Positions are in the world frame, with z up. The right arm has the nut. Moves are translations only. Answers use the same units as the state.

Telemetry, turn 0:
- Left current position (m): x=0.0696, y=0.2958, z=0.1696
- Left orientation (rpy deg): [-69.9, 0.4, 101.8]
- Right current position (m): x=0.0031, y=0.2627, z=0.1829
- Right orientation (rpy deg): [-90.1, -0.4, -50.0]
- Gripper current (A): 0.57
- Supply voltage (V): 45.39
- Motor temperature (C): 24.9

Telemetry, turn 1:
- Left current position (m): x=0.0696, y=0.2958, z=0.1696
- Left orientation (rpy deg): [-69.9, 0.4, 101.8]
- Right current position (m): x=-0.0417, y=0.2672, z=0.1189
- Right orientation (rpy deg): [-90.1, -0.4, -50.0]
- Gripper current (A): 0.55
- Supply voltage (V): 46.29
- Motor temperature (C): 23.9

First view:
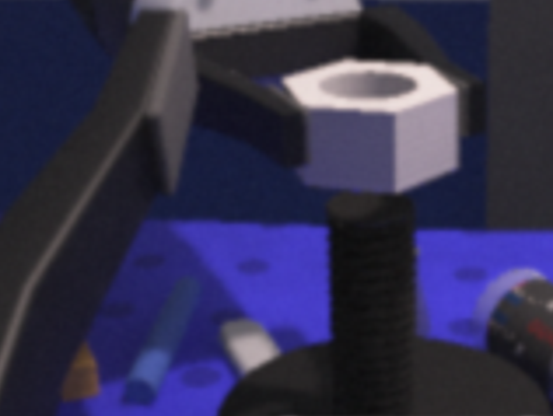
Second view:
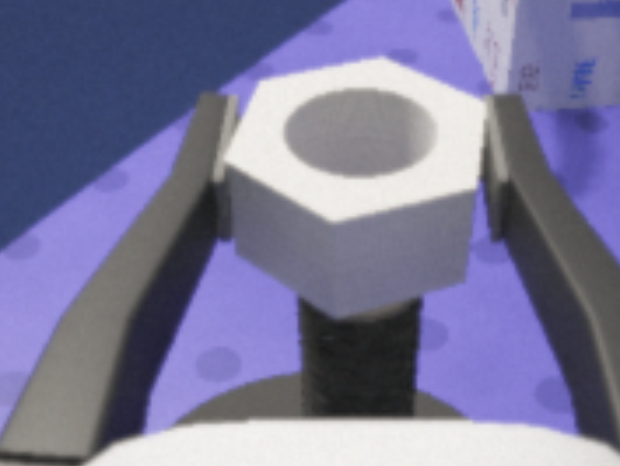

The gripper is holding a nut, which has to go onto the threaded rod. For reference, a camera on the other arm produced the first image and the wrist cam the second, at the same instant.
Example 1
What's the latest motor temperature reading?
23.9 C
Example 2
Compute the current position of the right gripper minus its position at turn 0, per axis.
x=-0.0448, y=0.0045, z=-0.0640
